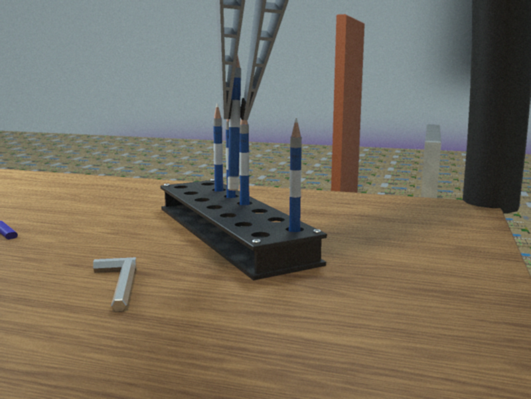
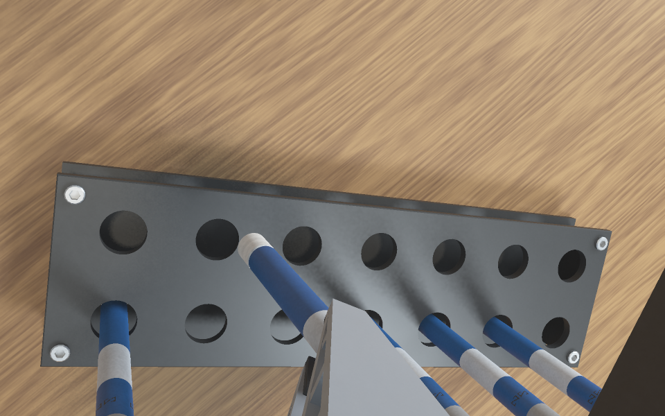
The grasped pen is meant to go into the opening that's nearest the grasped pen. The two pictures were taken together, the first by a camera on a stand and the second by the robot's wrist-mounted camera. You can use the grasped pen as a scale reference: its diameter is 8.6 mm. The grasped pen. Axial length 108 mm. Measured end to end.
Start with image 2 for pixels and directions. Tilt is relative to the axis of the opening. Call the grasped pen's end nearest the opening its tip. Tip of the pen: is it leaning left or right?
Left.

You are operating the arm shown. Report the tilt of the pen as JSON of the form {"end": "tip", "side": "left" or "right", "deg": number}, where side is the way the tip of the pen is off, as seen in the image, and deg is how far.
{"end": "tip", "side": "left", "deg": 7}

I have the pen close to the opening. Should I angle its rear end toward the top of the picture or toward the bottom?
Top

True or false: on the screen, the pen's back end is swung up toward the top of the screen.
False

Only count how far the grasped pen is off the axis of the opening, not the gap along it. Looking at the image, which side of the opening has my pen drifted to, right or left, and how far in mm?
Right, 5.6 mm

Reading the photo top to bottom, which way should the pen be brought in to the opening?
Toward the bottom
